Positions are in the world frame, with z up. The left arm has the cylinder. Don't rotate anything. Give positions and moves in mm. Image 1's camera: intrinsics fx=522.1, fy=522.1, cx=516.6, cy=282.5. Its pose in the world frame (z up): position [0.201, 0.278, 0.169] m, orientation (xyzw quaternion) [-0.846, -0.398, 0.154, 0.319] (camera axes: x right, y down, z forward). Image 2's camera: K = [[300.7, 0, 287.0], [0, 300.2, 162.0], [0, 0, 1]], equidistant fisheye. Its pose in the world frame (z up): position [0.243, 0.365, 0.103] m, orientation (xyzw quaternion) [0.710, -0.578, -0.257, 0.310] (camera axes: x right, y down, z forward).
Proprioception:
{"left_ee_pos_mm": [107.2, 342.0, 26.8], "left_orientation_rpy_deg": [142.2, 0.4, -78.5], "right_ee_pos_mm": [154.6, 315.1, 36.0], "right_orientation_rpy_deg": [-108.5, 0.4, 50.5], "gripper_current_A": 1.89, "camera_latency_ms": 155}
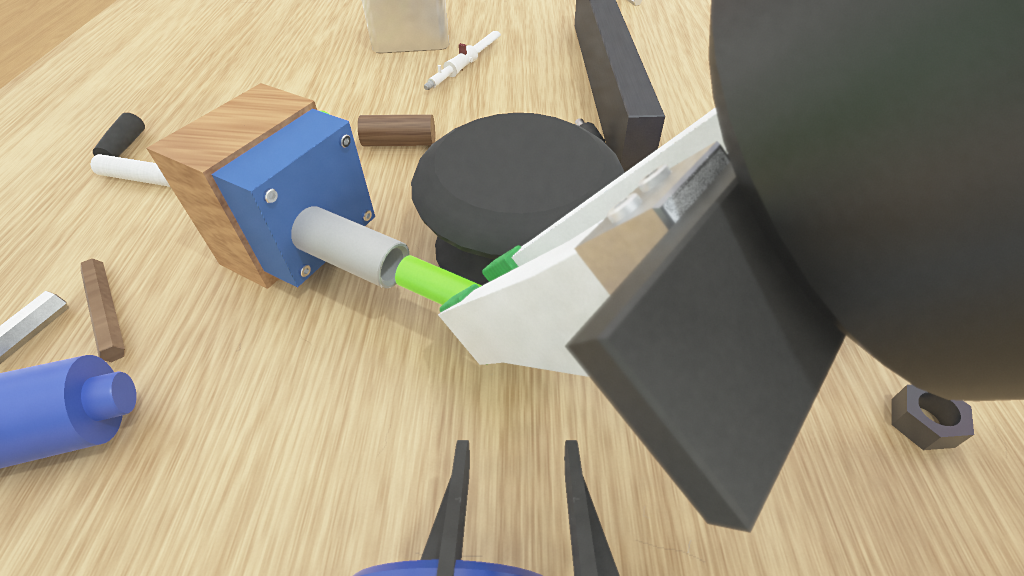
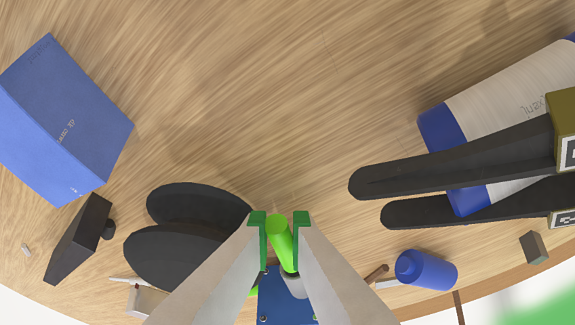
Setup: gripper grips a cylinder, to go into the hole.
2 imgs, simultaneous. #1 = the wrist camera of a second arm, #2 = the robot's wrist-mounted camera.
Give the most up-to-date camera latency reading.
155 ms

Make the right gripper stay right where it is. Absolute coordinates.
[154.6, 315.1, 36.0]
